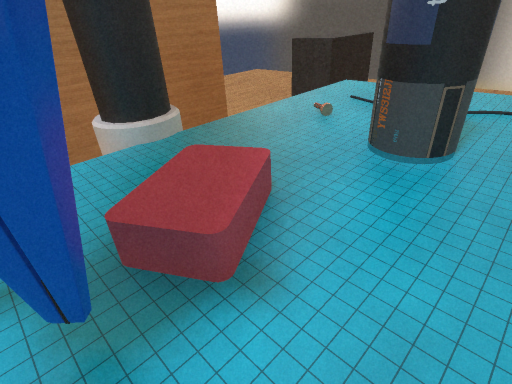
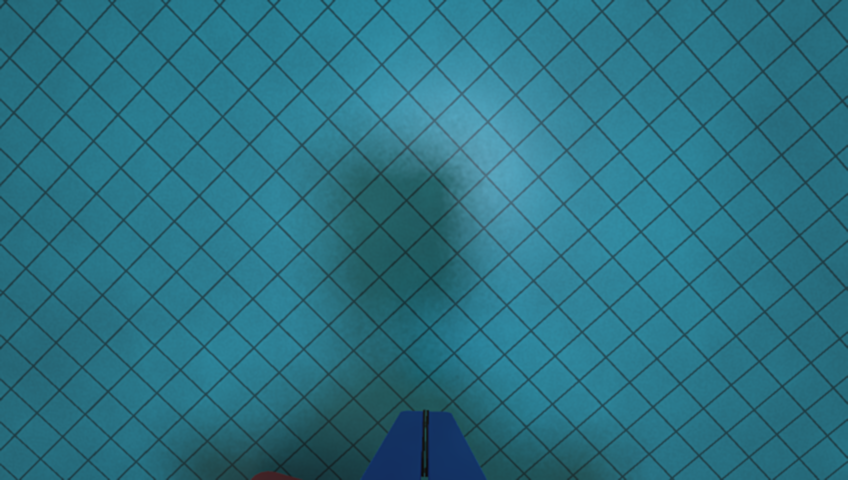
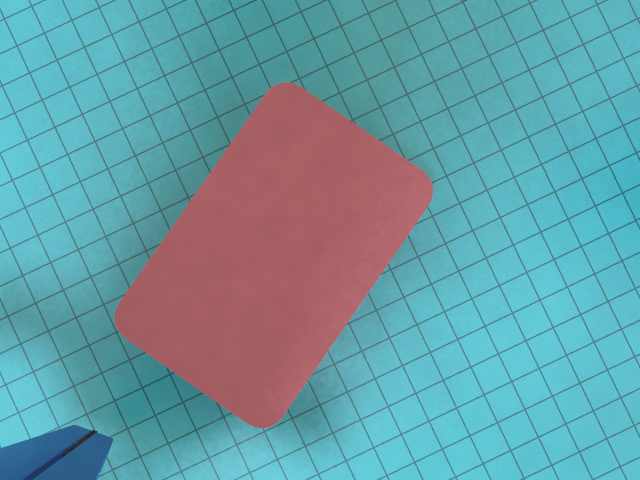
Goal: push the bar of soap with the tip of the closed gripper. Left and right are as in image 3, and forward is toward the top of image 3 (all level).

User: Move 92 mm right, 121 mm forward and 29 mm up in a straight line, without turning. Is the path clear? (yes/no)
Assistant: no
